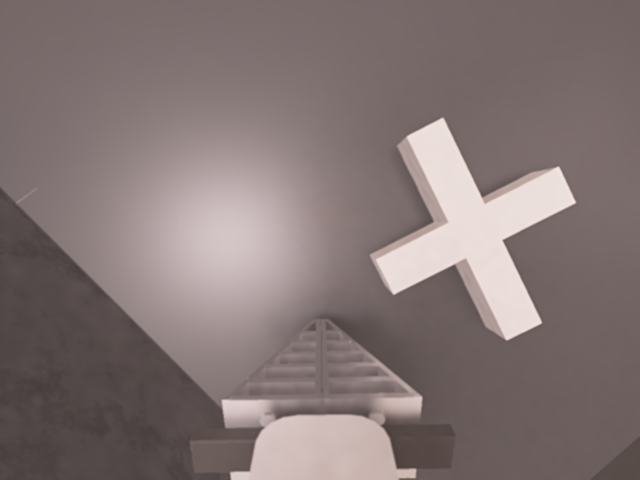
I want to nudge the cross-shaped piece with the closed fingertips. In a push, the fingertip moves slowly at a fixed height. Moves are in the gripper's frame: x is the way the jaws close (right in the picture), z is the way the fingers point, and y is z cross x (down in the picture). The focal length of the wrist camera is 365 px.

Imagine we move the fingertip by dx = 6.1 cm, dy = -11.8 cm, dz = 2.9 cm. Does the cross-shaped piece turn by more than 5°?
Yes
